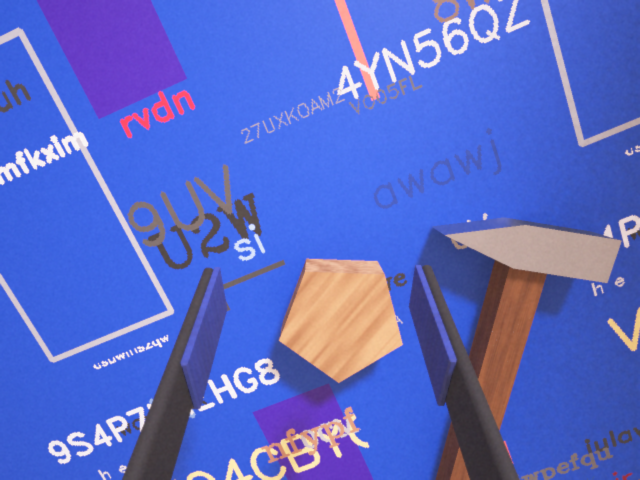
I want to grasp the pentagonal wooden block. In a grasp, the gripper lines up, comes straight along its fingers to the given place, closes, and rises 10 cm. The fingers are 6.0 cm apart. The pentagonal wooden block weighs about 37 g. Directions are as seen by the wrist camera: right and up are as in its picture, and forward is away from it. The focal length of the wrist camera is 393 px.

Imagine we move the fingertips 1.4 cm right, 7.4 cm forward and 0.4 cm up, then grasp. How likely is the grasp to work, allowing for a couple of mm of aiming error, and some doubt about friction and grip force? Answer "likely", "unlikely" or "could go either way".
likely

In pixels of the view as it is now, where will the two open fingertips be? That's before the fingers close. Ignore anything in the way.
[286, 262] and [404, 260]
